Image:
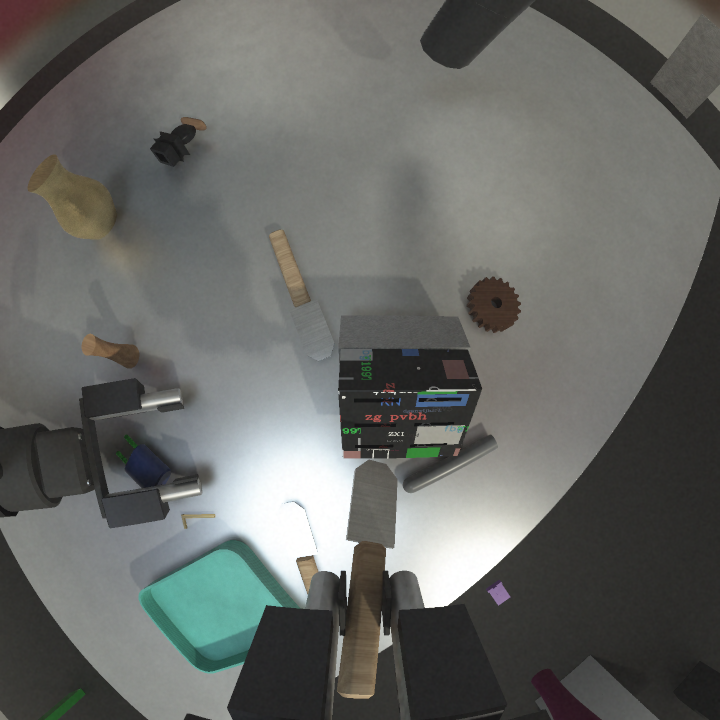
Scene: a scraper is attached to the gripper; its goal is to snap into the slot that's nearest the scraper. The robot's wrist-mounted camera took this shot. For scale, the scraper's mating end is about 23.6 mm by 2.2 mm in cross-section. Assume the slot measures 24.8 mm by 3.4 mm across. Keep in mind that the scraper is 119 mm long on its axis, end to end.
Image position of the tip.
(377, 462)
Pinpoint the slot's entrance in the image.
(375, 425)
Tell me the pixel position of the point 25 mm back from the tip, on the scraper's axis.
(373, 503)
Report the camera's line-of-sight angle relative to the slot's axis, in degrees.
51.9
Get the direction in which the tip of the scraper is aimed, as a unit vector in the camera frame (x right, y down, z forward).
[0.09, -0.65, 0.75]
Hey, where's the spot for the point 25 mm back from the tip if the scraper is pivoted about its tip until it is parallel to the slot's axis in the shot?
(378, 503)
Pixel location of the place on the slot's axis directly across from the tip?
(376, 465)
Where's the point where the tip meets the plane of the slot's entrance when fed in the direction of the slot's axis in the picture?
(375, 421)
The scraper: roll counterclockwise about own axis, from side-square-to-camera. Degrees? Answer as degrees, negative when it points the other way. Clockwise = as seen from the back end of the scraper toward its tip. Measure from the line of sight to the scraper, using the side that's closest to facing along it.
-19.9
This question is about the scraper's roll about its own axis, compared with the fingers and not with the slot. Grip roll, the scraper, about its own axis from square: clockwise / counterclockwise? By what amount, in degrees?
19.9° clockwise
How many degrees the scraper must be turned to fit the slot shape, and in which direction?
19.9° counterclockwise
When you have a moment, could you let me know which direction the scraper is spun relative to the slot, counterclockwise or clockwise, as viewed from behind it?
Clockwise
